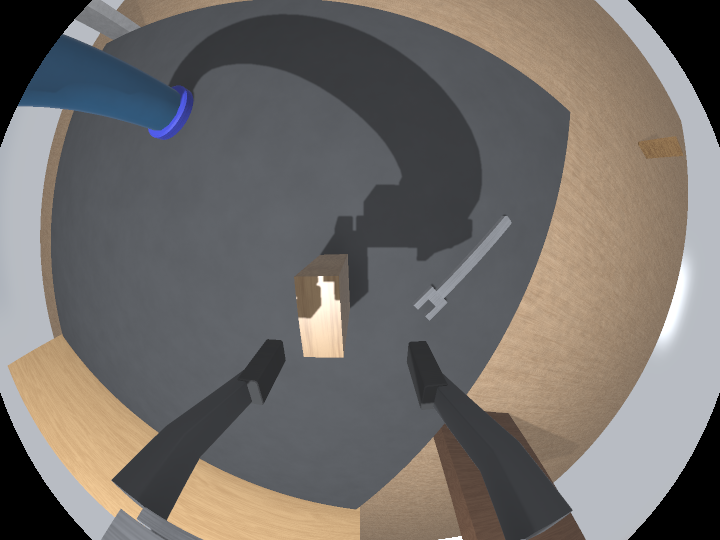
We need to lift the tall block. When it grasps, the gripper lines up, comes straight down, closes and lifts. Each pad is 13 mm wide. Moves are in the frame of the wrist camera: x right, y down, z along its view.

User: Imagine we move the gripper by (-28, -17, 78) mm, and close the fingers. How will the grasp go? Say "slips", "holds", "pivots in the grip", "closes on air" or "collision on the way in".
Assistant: holds

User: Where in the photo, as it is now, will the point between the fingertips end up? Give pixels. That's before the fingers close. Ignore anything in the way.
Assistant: (319, 305)

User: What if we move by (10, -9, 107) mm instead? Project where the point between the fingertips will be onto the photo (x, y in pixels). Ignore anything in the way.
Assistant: (361, 309)

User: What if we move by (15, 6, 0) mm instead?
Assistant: (371, 362)

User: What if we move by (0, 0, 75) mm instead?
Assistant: (350, 324)

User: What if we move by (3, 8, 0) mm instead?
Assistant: (351, 365)
